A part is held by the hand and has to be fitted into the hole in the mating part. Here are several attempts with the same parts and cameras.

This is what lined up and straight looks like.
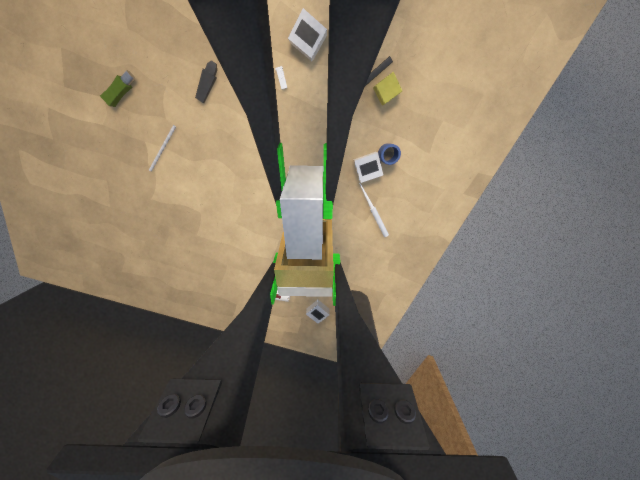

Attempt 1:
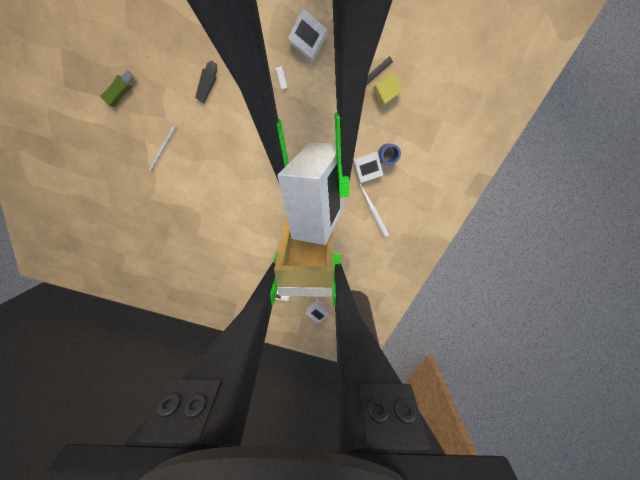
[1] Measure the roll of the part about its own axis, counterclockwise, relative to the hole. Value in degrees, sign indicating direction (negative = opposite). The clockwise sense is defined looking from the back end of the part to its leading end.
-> -19
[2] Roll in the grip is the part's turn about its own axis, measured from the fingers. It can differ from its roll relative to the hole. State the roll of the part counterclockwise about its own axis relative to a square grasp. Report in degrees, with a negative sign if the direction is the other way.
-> -24

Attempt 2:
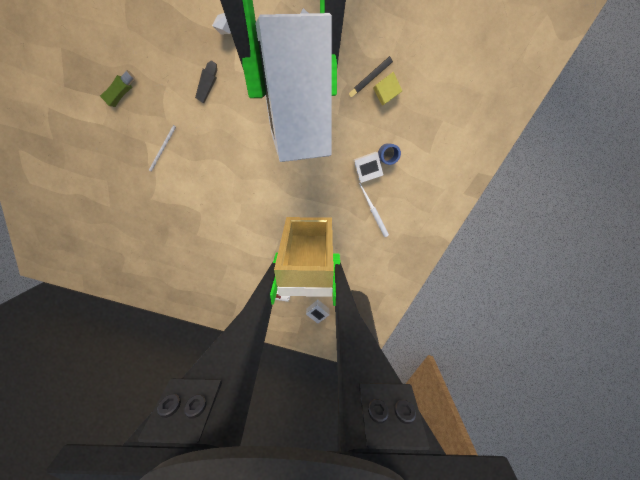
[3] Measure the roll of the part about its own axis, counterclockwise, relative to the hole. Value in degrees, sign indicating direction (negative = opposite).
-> +15
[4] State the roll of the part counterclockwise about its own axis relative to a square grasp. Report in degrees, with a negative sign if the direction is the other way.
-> +15

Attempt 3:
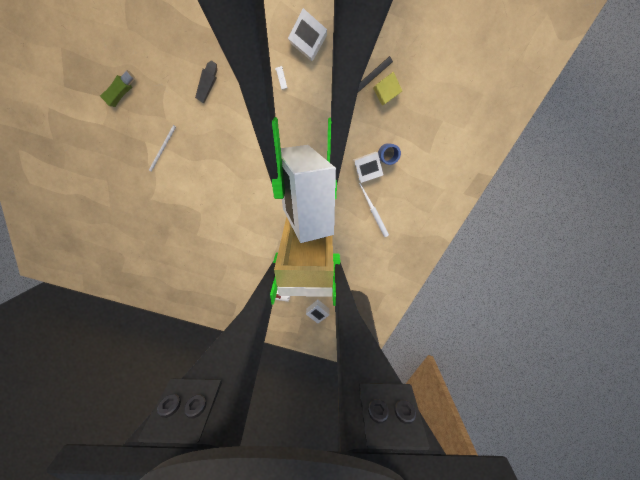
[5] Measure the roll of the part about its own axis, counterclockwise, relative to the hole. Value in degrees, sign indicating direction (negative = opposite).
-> +22
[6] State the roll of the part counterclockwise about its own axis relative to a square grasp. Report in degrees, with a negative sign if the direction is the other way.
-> +22

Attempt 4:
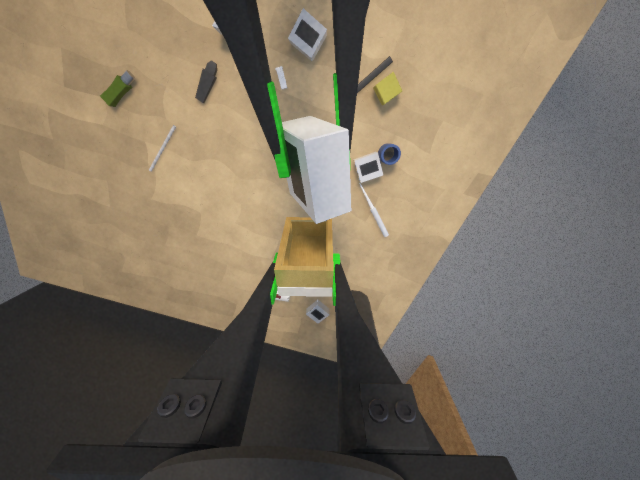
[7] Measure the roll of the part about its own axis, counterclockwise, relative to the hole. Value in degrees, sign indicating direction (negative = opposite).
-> +27
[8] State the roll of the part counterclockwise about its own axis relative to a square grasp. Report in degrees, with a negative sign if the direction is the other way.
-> +27

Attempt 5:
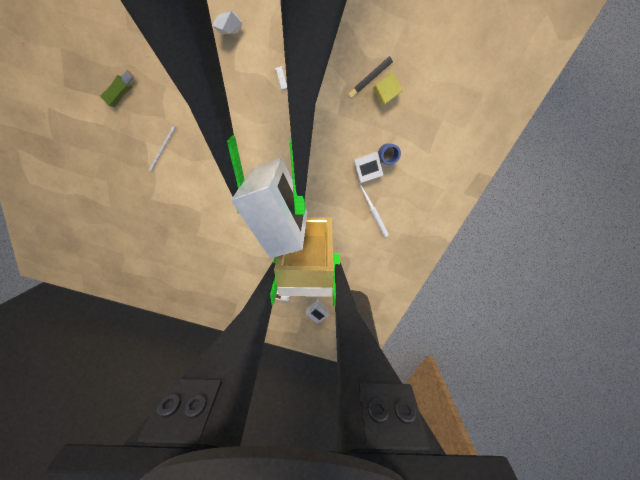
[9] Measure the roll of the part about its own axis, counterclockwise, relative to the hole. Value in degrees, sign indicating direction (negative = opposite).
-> 0
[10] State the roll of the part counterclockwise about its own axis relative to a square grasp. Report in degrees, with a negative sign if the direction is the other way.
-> 0

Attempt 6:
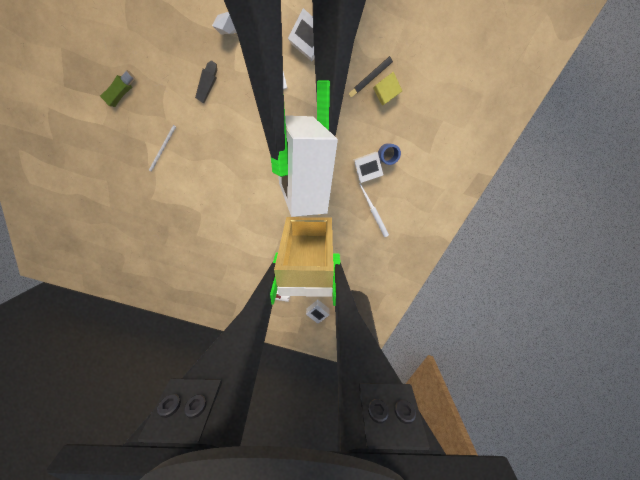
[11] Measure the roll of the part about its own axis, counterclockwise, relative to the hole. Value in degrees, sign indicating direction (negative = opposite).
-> +18
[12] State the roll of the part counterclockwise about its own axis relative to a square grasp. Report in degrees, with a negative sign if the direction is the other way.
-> -21
